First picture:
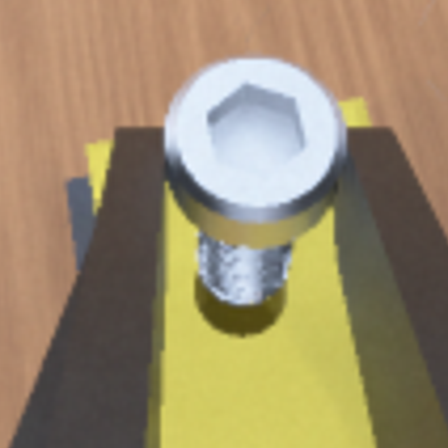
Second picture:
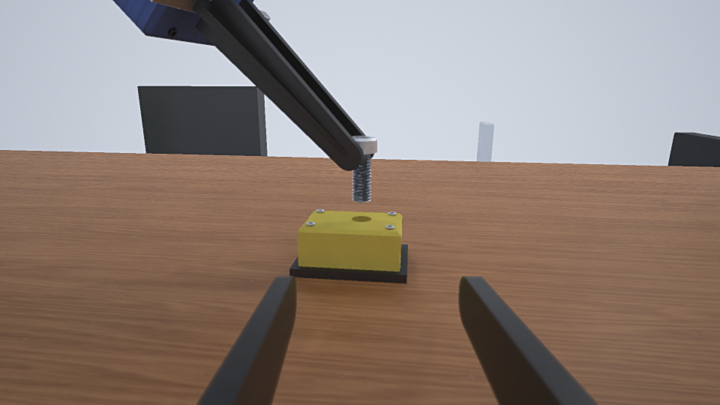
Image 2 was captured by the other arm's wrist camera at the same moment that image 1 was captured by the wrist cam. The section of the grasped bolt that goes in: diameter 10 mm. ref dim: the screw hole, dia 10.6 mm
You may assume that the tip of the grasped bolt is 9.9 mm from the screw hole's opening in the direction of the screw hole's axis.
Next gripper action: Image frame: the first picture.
It's lined up and straight, so push it straight in.
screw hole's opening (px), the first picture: (240, 289)
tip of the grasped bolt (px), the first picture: (243, 259)
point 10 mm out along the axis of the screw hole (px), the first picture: (243, 259)
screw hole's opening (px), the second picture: (361, 218)
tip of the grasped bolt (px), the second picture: (361, 200)
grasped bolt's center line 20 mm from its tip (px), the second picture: (361, 162)
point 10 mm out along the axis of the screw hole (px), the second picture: (361, 200)
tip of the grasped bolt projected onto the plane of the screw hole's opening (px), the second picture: (361, 218)
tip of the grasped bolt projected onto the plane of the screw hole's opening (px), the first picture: (240, 289)
